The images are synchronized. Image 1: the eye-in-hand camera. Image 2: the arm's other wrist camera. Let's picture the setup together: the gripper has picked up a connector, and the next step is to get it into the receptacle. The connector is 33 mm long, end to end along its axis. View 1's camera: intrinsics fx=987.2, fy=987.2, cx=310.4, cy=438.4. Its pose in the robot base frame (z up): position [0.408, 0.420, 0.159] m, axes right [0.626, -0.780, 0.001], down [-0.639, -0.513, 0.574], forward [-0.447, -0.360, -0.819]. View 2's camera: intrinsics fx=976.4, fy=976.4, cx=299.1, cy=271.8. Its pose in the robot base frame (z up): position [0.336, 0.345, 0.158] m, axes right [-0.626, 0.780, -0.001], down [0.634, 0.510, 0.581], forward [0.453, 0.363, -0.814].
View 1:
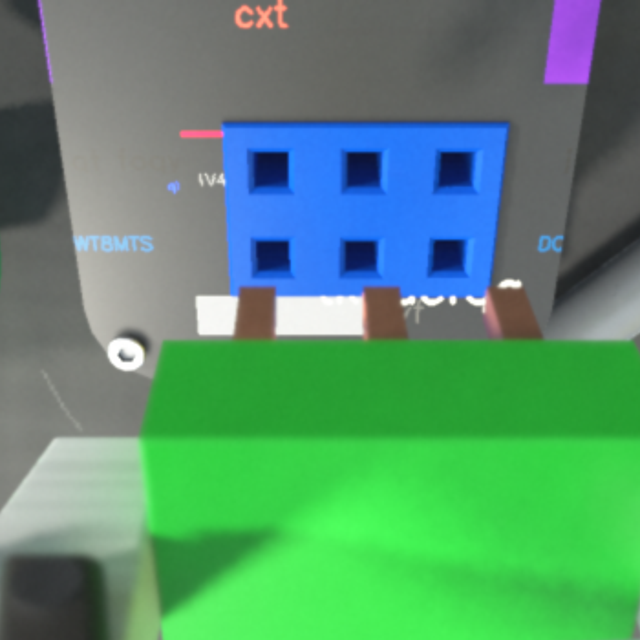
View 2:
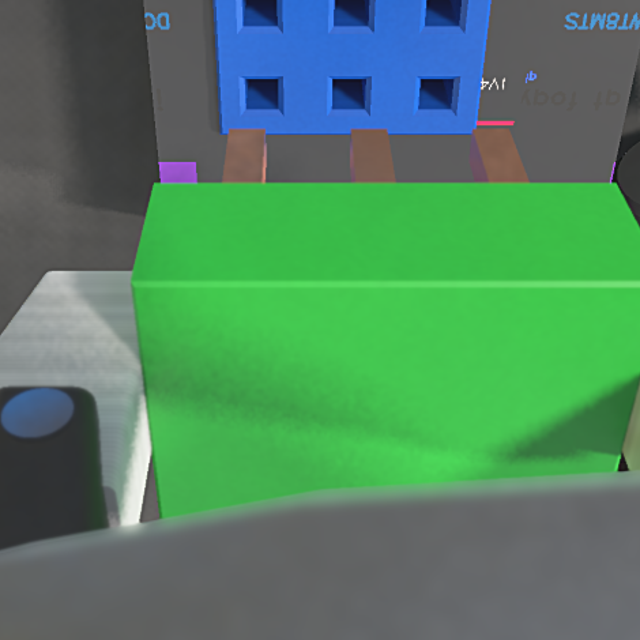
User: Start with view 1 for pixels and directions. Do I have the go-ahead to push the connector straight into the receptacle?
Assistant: Yes. It's lined up and straight, so guide it straight in.
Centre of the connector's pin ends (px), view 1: (378, 355)
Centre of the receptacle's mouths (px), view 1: (363, 216)
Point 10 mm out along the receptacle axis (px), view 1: (366, 247)
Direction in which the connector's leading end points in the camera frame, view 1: [0.00, -0.58, 0.82]
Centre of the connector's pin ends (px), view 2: (365, 196)
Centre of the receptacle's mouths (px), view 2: (350, 55)
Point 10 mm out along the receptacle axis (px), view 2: (353, 87)
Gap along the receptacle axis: 36.5 mm
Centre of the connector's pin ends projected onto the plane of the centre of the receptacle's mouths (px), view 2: (350, 55)
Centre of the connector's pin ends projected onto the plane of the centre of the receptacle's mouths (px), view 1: (362, 216)
